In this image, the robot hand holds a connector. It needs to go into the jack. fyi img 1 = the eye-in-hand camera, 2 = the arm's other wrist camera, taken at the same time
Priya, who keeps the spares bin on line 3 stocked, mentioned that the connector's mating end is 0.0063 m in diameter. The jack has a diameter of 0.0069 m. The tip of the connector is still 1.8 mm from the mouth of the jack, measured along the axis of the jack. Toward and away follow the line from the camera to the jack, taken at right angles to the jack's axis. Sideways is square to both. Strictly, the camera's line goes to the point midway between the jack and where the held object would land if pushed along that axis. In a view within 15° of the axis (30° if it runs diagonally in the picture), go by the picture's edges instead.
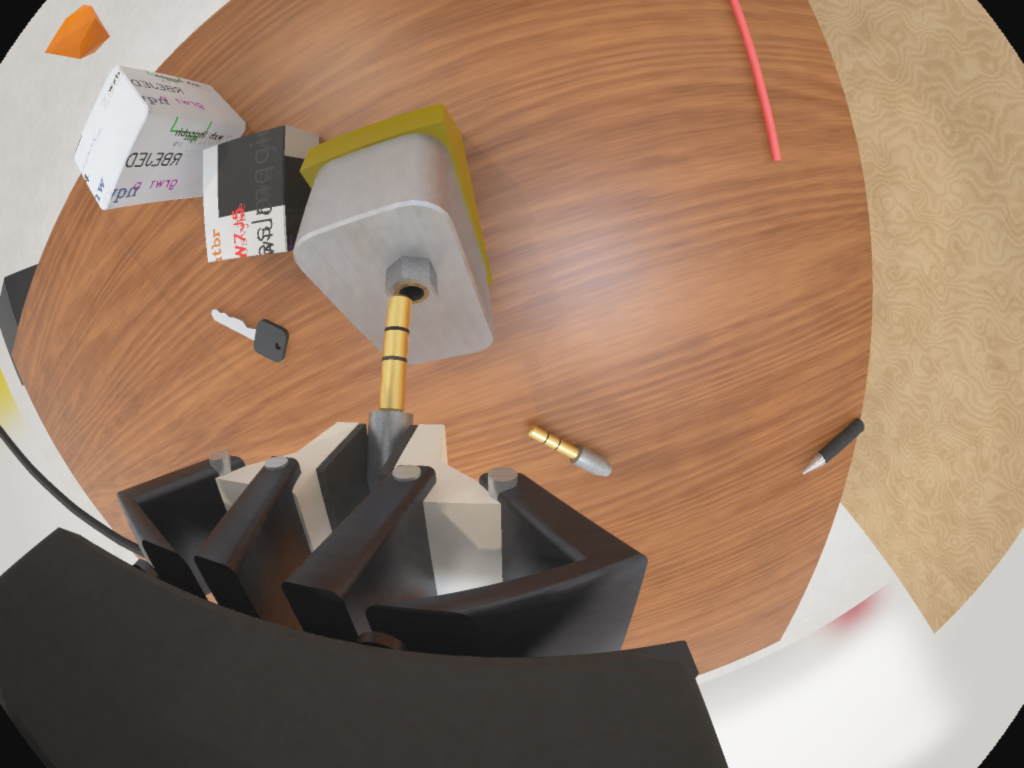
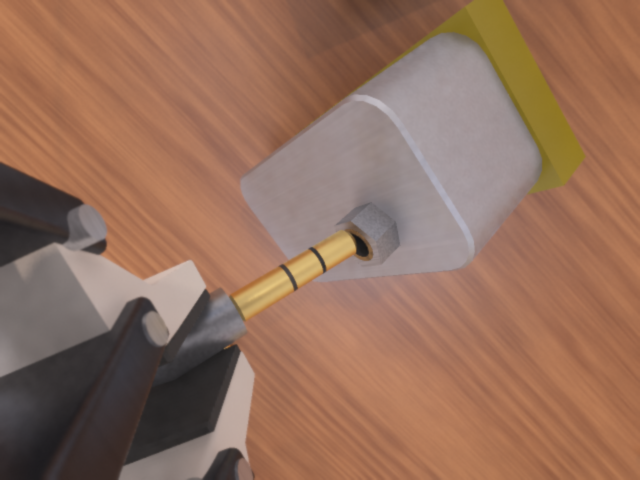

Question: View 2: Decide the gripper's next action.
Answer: Swing the connector's back end 11 degrees toward the bottom of the picture and 6 degrees nearer to the camera, pivoting on its tip. Move the connector 1.9 mm toward the bottom of the picture and 2.4 mm further from the camera. Then slide it straight in.

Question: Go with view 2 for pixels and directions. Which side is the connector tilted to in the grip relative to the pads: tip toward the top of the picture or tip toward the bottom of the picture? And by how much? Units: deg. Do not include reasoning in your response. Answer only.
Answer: 0 degrees
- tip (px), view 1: (400, 297)
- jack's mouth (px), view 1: (411, 293)
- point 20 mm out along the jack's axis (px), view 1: (412, 361)
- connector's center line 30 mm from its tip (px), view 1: (391, 413)
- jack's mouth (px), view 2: (357, 245)
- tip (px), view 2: (350, 240)
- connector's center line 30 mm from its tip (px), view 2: (233, 310)
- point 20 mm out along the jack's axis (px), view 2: (298, 301)
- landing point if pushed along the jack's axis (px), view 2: (355, 235)
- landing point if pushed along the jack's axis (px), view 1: (400, 292)
